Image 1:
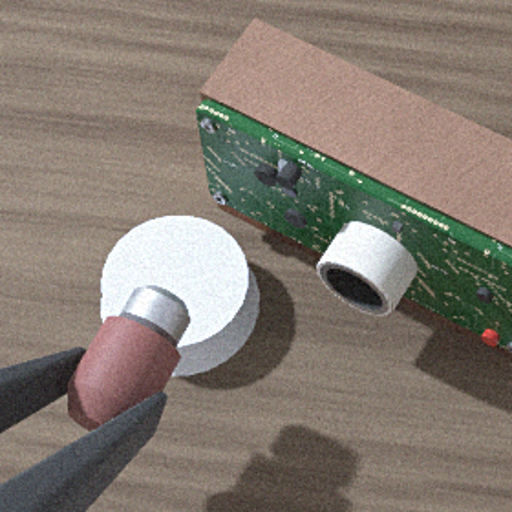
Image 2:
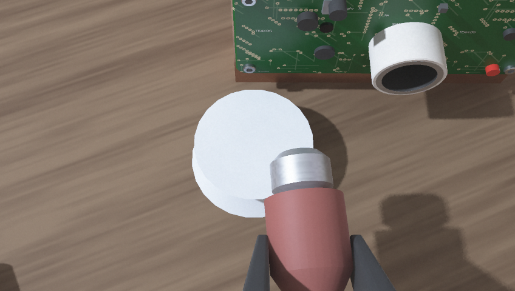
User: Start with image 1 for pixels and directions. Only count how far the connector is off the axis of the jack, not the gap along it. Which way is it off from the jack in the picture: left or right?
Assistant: Left
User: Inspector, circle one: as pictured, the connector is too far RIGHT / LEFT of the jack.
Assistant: Left
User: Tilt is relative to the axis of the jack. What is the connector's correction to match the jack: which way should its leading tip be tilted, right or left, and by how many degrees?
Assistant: Right, 5.0 degrees
